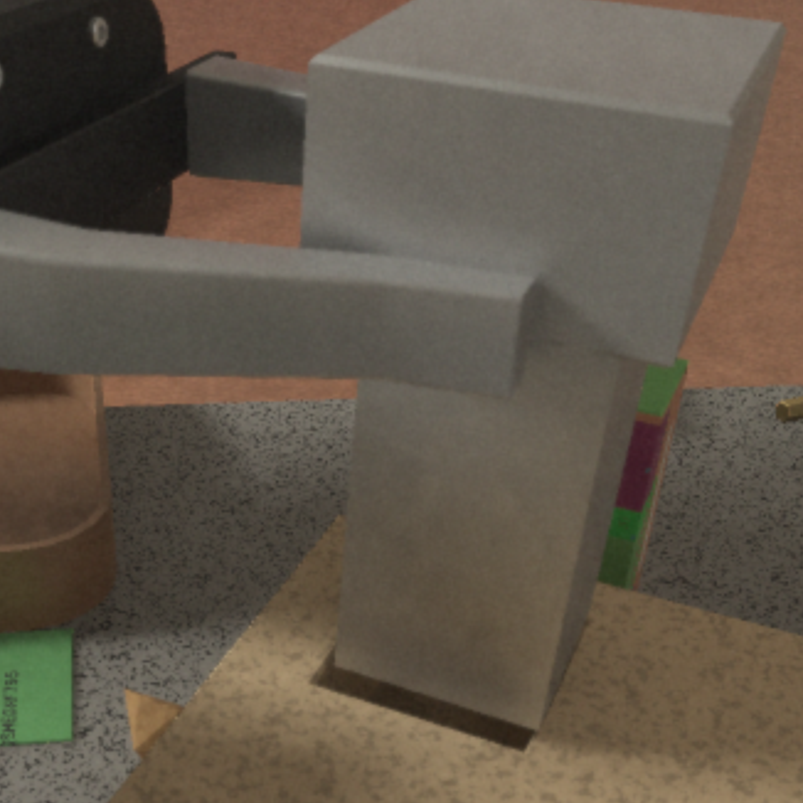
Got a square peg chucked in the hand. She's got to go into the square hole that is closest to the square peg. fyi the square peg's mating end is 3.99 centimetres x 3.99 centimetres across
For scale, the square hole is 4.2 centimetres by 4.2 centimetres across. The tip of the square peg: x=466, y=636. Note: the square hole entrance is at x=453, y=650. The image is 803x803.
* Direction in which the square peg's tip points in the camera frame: [-0.03, 0.80, 0.60]
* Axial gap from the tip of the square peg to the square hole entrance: 4.5 mm
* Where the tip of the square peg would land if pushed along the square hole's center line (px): x=464, y=654
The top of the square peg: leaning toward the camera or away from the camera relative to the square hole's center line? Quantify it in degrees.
Toward, 0.4°
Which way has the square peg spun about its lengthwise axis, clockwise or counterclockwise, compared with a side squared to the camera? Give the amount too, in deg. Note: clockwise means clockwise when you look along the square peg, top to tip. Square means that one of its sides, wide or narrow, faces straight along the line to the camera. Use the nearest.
Clockwise, 12.0°
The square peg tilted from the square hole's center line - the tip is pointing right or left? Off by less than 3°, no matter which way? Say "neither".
neither
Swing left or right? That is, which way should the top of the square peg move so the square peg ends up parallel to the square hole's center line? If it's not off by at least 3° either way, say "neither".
neither
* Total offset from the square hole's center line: 2.3 mm
